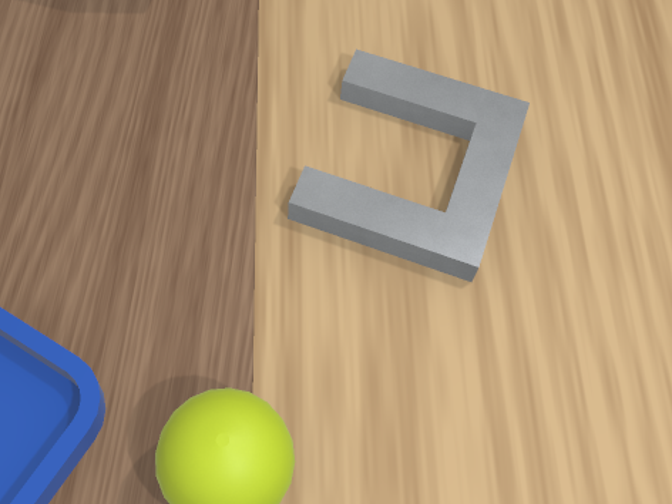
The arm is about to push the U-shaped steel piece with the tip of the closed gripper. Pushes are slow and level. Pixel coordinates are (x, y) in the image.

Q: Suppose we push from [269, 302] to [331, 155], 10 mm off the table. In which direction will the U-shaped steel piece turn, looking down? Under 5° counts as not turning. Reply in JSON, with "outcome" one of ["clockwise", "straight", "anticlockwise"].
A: {"outcome": "clockwise"}

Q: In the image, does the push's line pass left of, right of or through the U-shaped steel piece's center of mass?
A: Left of it

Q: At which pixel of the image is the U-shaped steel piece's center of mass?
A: [426, 164]

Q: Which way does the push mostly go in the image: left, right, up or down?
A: up
